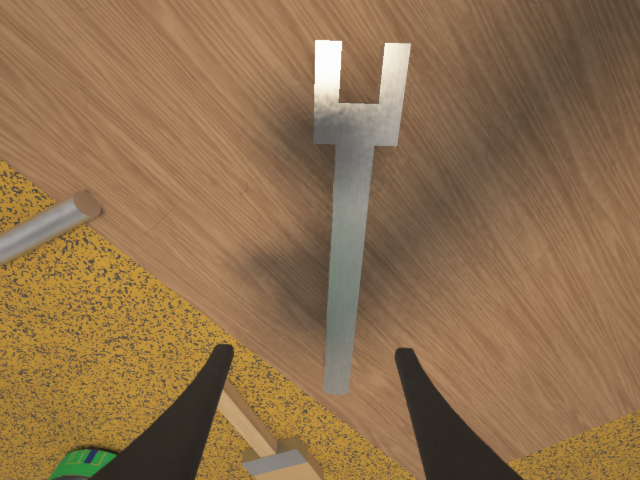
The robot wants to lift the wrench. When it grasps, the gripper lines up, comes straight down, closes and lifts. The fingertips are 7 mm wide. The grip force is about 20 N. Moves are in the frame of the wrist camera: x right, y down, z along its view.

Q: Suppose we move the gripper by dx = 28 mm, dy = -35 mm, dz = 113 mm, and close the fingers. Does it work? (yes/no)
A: yes

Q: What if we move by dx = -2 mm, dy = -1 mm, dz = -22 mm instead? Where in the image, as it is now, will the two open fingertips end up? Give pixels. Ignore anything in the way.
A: [204, 375] and [406, 379]

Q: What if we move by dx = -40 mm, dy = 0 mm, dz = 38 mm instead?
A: [170, 321] and [289, 324]

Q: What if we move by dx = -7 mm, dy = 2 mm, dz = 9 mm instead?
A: [221, 346] and [370, 349]

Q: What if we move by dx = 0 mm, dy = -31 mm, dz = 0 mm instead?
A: [233, 260] and [394, 264]

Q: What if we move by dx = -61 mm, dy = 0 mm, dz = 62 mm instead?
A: [154, 310] and [256, 312]

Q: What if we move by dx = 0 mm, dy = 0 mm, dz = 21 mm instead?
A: [247, 332] and [382, 335]

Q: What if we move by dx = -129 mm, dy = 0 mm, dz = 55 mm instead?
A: [15, 313] and [123, 315]
